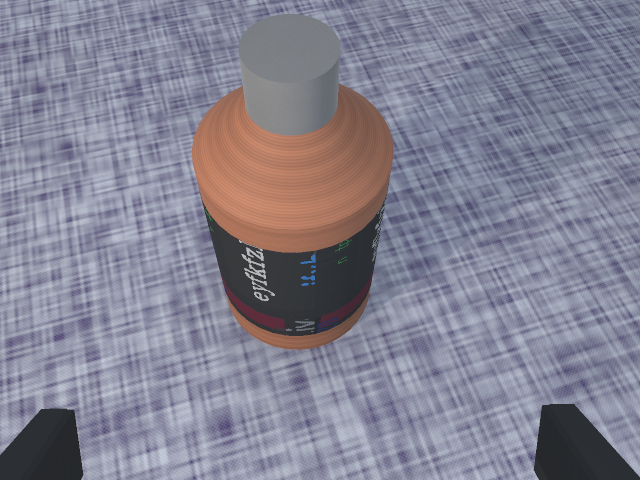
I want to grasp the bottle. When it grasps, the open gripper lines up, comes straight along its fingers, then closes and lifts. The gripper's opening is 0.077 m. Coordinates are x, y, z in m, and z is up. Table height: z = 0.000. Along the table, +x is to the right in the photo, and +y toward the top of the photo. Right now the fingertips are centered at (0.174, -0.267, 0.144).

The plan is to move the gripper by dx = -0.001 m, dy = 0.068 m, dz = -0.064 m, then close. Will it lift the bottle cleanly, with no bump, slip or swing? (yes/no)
no

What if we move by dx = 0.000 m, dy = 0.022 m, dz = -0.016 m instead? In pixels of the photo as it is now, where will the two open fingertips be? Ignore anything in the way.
(126, 355) and (493, 352)

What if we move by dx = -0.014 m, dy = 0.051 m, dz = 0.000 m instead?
(65, 195) and (428, 194)

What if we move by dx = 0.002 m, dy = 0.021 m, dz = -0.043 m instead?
(160, 397) and (473, 394)

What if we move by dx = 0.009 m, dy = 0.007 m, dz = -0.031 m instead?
(173, 444) and (525, 440)

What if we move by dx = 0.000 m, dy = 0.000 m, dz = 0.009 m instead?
(61, 427) and (555, 422)
